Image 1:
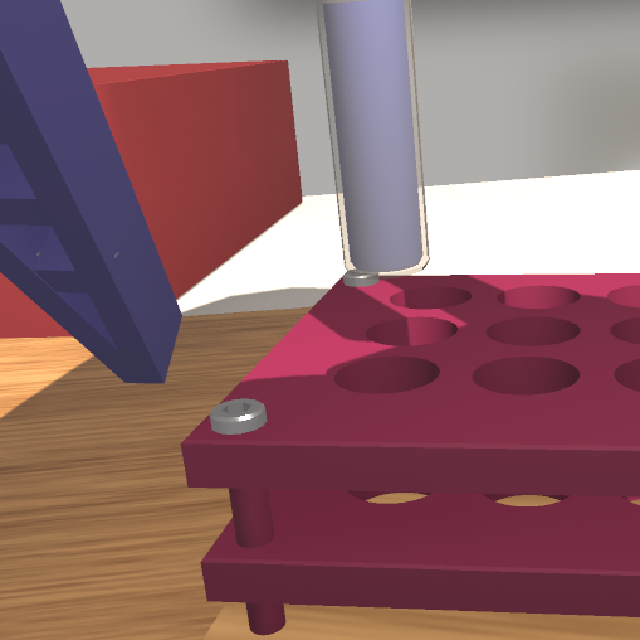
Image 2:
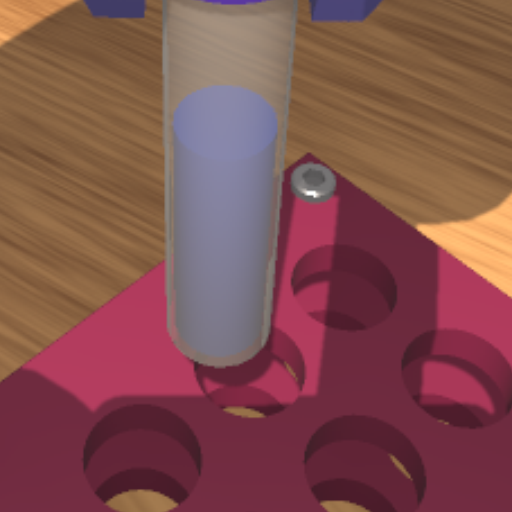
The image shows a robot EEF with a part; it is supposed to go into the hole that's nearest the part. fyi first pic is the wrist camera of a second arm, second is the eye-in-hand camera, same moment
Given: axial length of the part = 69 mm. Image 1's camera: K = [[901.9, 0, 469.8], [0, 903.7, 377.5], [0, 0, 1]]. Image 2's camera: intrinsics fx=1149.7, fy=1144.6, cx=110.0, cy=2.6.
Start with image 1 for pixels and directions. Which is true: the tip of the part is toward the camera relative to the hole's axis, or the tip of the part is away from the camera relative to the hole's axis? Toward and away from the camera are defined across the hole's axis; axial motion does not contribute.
Toward
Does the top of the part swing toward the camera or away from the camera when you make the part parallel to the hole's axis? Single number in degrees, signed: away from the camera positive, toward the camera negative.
1
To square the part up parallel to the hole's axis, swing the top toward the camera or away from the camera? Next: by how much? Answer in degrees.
1° away
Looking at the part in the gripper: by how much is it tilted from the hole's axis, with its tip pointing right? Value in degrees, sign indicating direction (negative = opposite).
1
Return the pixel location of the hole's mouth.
[411, 330]
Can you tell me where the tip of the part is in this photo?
[387, 268]
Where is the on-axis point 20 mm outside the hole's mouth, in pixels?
[403, 208]
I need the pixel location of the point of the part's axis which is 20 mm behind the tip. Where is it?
[375, 135]
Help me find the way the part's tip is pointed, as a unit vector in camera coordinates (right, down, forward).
[0.05, 0.92, 0.38]
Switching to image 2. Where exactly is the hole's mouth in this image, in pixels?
[249, 366]
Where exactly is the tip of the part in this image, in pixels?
[218, 325]
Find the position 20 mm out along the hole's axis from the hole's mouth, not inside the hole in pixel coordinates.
[259, 276]
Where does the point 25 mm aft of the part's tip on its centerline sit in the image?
[222, 200]
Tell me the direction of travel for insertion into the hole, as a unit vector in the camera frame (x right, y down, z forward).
[0.01, 0.77, 0.64]
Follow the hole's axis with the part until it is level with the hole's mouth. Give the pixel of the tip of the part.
[213, 376]
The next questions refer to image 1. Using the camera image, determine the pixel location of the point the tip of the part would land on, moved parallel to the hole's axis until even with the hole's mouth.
[392, 340]
